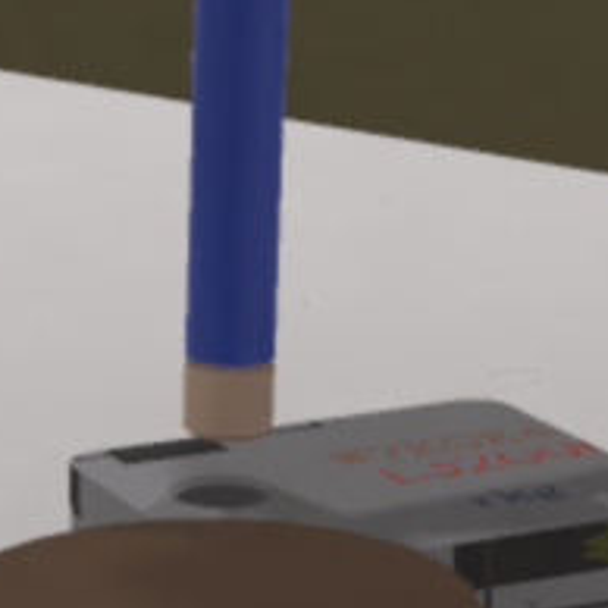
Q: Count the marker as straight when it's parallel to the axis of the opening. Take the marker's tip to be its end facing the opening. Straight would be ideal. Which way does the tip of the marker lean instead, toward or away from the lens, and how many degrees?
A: Toward the lens, 3°

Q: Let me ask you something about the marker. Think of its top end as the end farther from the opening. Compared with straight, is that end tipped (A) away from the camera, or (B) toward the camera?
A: A

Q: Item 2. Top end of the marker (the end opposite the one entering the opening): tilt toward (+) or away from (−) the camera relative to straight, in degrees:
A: -3°

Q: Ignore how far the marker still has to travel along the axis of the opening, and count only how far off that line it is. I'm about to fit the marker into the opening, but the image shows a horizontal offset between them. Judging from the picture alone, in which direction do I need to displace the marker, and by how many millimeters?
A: Left, 0.8 mm.

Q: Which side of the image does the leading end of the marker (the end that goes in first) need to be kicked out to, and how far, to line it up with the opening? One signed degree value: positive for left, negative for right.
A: -2°
